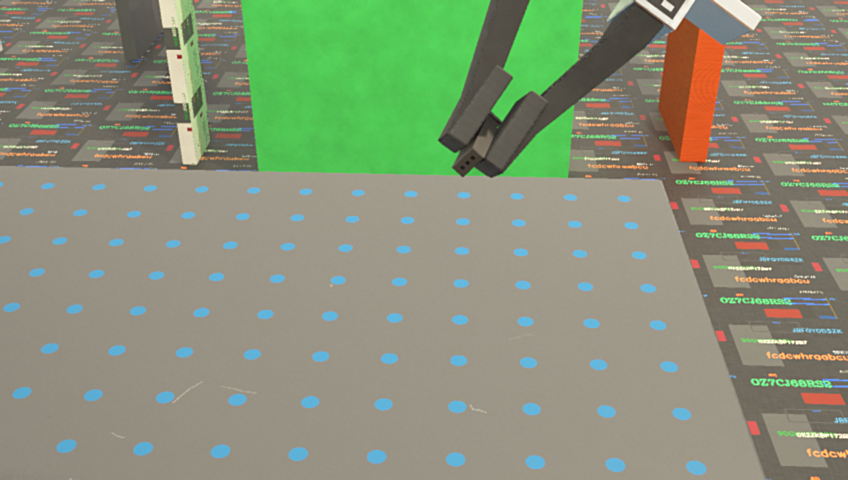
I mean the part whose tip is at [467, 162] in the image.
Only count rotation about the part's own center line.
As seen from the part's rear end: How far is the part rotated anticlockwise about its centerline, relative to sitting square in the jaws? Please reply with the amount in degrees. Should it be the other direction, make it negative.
8
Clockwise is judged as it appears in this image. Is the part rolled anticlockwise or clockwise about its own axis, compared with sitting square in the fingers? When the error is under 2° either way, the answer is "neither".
Clockwise
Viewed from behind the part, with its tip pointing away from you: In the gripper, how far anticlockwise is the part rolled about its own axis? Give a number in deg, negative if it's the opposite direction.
8
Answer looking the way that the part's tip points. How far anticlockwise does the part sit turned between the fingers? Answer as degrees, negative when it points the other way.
8
